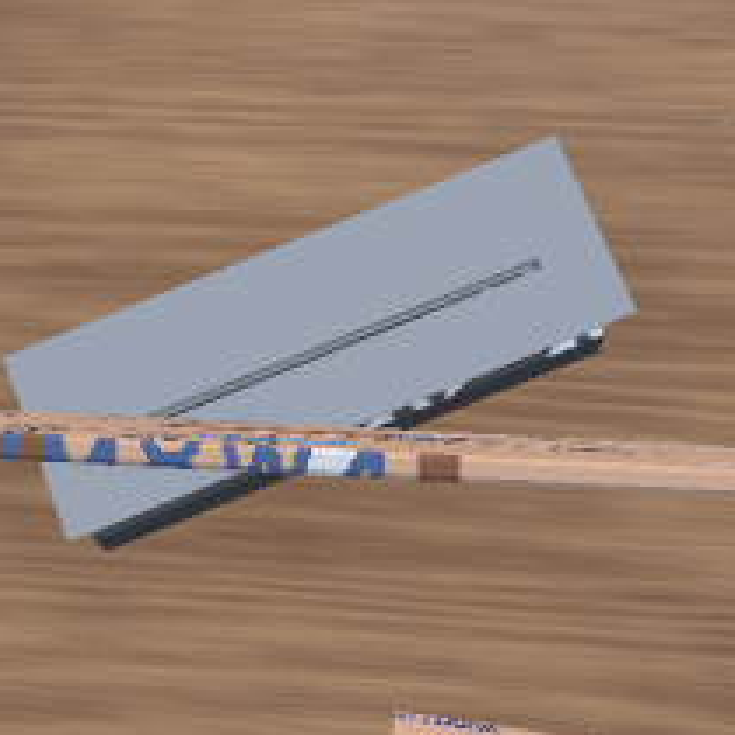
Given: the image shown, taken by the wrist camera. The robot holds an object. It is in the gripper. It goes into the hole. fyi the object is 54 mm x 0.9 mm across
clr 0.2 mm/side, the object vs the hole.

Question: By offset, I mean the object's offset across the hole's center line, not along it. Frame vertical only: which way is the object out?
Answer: Toward the bottom

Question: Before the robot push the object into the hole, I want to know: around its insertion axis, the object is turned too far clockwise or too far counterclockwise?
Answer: Too far clockwise

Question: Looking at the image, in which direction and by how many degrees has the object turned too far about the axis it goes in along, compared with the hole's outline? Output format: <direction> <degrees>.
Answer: clockwise 23.9

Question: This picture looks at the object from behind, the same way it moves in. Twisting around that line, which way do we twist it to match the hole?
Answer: Counterclockwise.

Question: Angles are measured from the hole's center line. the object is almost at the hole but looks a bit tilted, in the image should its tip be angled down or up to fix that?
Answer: its tip should be angled down.

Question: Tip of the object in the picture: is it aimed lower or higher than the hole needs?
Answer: higher

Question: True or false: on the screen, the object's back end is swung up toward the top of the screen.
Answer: False

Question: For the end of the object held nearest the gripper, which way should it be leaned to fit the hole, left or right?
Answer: left
